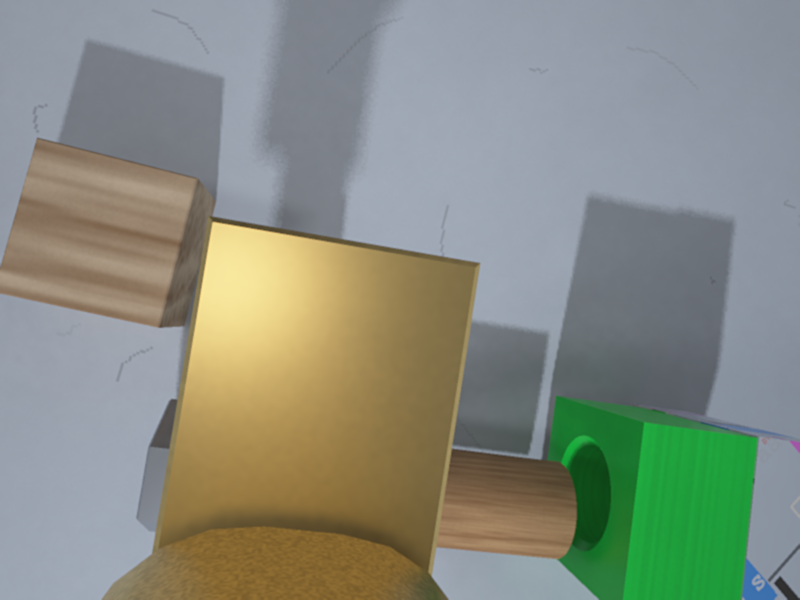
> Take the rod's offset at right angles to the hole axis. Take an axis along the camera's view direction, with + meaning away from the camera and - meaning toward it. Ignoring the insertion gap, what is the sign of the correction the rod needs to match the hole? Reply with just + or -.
-

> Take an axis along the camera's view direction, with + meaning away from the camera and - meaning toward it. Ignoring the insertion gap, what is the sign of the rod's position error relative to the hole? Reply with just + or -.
+

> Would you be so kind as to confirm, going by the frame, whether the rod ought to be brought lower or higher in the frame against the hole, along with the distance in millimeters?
Higher, 5.0 mm

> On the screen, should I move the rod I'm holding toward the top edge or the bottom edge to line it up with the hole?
top
